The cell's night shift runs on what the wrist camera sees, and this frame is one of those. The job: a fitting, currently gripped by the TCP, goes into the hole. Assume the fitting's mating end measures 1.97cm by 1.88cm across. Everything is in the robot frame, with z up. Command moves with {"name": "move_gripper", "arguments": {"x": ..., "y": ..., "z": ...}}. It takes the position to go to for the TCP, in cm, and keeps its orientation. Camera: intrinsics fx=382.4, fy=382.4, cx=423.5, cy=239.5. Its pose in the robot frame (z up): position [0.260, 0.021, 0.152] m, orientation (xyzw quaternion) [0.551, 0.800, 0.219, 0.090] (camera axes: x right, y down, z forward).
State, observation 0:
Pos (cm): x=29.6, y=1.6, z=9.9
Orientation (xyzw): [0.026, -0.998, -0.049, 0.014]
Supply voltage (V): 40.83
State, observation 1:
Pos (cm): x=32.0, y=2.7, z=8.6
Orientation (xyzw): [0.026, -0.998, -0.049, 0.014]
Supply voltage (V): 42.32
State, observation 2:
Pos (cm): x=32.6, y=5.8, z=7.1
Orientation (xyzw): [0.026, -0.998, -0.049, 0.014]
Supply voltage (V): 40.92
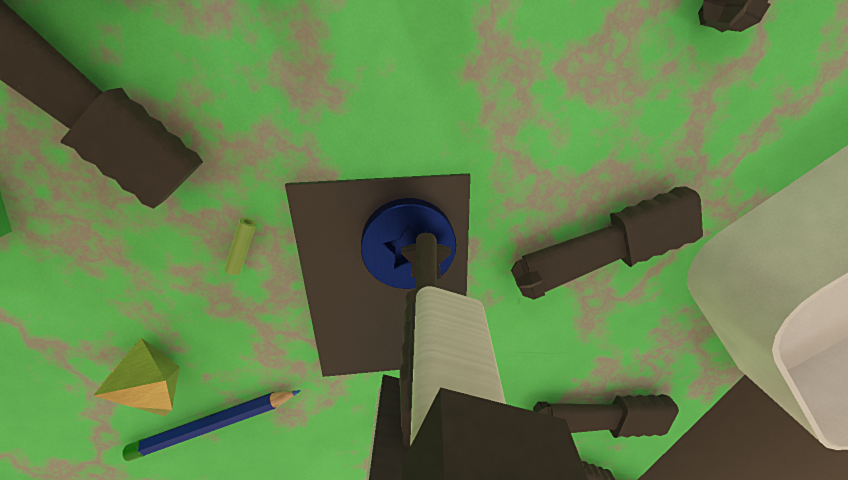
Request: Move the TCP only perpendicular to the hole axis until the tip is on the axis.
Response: {"name": "move_gripper", "arguments": {"x": 32.9, "y": 5.2, "z": 7.1}}
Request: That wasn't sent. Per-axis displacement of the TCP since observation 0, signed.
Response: x=3.0, y=4.2, z=-2.8
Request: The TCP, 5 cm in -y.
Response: {"name": "move_gripper", "arguments": {"x": 32.6, "y": 0.8, "z": 7.1}}
